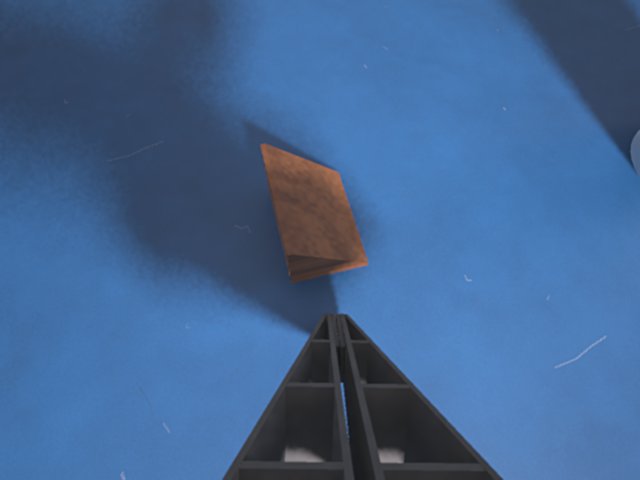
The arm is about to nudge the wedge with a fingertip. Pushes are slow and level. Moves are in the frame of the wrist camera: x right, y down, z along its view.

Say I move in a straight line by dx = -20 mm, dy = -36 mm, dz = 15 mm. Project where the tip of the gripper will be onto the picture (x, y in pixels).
(289, 240)

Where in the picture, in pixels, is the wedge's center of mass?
(305, 216)

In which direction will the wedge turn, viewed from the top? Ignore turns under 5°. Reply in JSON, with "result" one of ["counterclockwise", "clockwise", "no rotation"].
{"result": "clockwise"}
